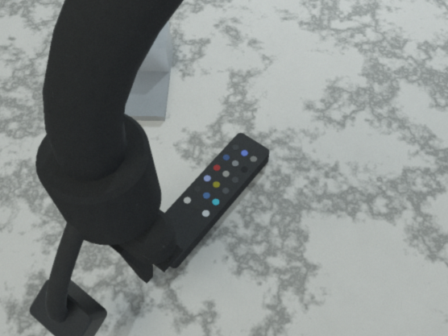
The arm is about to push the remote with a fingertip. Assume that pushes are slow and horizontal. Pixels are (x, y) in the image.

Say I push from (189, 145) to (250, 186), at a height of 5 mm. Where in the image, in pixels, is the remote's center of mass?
(209, 196)

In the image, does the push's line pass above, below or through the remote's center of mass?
Above it

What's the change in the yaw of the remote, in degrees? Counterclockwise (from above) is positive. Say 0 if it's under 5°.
-32
